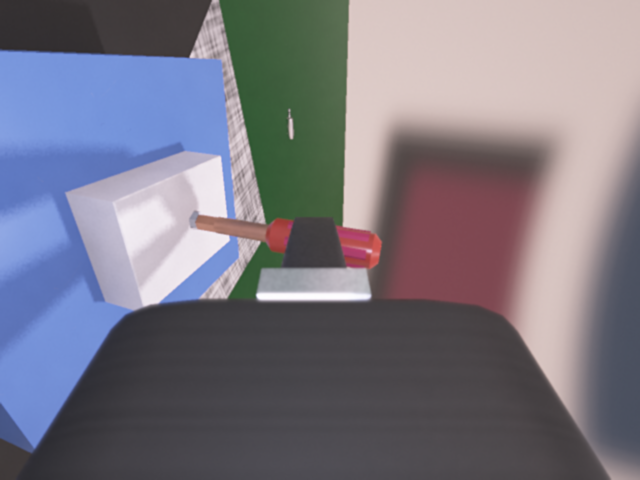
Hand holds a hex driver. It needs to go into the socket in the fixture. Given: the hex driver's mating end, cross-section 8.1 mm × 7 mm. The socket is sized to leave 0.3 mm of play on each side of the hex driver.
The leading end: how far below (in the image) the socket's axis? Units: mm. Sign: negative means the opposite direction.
0
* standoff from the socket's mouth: 1 mm
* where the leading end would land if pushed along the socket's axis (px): (196, 221)
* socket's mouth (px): (195, 220)
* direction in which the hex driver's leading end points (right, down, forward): [-0.96, -0.16, 0.22]

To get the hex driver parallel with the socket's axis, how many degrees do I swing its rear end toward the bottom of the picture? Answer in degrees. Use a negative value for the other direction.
+1.4
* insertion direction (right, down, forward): [-0.95, -0.18, 0.25]
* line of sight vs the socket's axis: 54.9°

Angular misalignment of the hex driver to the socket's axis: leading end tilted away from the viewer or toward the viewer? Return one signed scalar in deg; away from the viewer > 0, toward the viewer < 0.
-1.5

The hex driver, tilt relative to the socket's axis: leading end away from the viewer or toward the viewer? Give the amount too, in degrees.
1.5° toward
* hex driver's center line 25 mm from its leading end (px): (247, 230)
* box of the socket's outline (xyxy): [190, 212, 201, 228]
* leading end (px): (199, 221)
